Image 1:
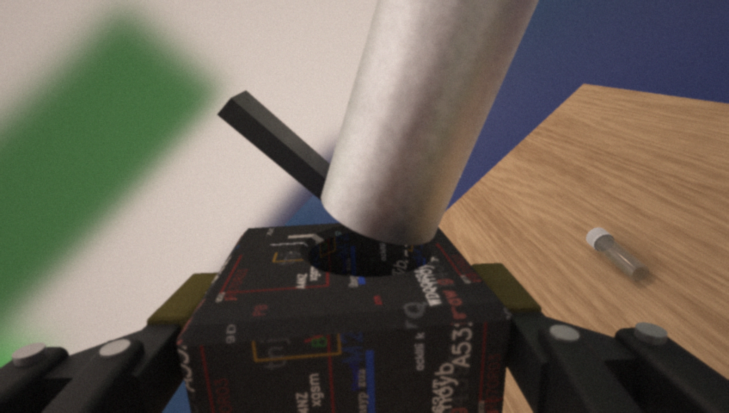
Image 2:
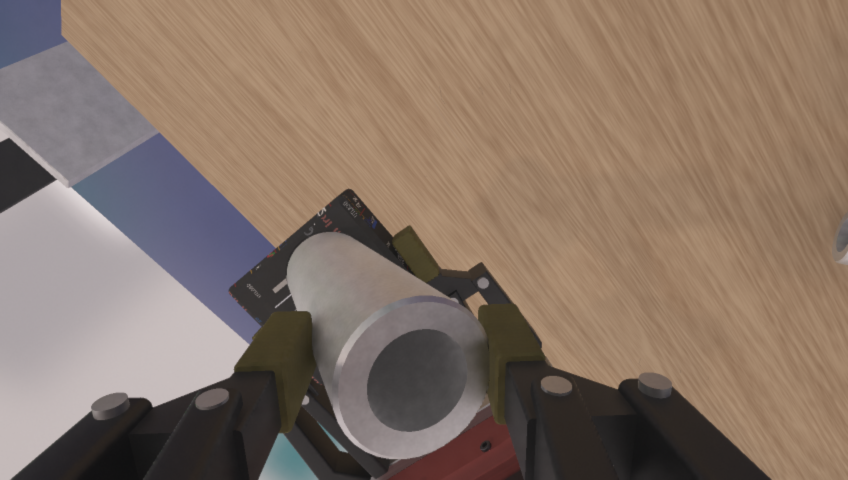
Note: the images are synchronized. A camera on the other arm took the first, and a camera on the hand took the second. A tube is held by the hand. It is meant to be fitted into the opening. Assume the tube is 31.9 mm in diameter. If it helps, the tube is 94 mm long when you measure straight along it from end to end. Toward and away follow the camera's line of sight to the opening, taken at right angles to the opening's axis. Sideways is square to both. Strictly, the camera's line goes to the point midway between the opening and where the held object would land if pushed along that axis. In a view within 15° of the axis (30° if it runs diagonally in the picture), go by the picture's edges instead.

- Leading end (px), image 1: [378, 211]
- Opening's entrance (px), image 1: [369, 245]
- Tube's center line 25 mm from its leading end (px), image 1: [411, 122]
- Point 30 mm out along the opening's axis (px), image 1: [366, 132]
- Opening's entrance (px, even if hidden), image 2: [332, 275]
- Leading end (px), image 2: [330, 273]
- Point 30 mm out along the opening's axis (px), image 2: [316, 303]
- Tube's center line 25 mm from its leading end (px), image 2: [343, 289]
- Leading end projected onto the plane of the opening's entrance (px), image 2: [334, 266]
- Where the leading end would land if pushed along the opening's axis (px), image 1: [379, 241]
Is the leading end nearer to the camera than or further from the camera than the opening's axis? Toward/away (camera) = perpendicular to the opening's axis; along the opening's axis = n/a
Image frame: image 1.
Further
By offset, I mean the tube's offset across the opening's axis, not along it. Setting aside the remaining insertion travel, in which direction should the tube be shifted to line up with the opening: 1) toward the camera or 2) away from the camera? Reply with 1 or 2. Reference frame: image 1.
1
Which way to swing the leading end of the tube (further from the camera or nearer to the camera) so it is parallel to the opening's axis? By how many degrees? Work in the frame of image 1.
8 deg nearer
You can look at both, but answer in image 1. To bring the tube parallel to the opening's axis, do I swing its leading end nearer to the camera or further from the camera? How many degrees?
8 deg nearer
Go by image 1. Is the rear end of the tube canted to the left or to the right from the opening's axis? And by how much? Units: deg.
19 deg right
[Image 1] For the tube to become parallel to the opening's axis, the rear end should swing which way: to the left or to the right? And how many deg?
19 deg left
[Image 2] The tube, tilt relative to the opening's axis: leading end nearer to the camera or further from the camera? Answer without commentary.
Further
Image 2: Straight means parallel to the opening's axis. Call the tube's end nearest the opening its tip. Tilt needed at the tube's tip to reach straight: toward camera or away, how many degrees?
Toward, 15°
